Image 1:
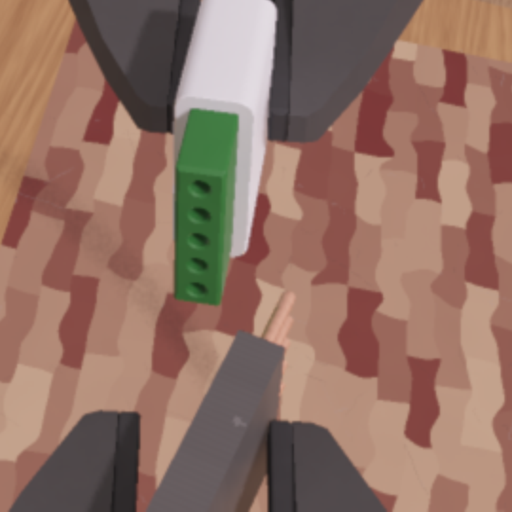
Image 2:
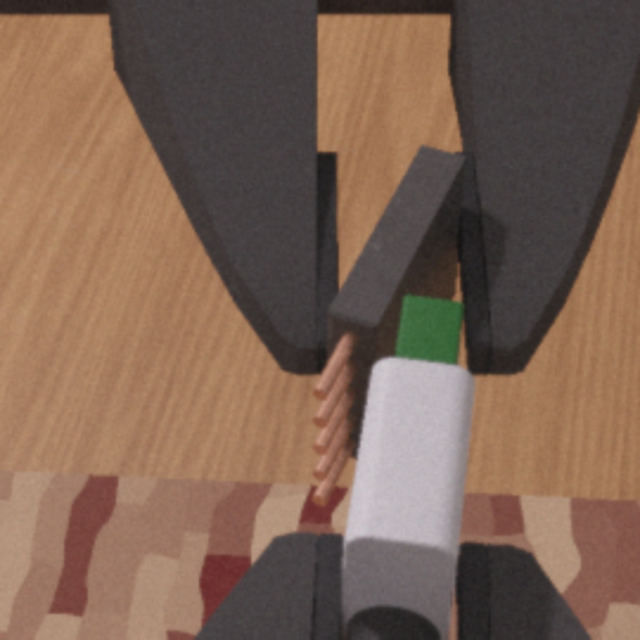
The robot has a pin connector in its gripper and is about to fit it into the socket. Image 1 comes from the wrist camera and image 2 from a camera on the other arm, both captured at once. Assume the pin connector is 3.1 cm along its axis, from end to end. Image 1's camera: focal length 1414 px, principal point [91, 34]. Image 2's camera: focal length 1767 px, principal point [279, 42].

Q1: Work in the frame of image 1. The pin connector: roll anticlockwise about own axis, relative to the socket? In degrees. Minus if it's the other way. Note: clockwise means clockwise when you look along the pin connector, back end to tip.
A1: -1
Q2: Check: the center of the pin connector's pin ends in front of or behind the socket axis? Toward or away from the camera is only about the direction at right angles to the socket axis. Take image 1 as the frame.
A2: Behind
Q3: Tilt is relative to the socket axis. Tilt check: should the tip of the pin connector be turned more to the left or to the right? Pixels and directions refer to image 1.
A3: left
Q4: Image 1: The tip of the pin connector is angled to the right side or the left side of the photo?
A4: It is angled to the right side.
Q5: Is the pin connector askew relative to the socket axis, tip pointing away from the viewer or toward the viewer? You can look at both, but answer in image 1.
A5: Toward
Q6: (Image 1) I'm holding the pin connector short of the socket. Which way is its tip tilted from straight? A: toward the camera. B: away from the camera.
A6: A
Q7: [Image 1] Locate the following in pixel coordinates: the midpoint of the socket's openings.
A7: [198, 241]
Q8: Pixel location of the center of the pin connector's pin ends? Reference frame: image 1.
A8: [283, 341]
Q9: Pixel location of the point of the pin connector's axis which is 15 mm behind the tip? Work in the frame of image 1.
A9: [224, 463]
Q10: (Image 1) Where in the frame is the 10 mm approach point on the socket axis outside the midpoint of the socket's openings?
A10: [179, 325]
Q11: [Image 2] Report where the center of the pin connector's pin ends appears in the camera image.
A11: [319, 449]
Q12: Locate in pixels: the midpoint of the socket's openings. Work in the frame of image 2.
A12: [428, 374]
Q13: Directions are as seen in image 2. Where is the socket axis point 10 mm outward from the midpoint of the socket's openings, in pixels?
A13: [439, 284]
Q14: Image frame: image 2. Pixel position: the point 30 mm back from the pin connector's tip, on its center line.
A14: [435, 226]
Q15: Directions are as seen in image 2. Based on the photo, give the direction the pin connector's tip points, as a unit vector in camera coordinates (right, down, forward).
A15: [-0.40, 0.56, -0.72]
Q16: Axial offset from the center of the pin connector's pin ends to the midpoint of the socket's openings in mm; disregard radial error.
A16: 0.5 mm
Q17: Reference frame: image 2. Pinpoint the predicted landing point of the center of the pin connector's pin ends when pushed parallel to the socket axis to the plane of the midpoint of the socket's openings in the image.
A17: [318, 453]
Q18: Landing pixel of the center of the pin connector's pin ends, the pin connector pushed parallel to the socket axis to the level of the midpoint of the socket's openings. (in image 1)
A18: [284, 337]
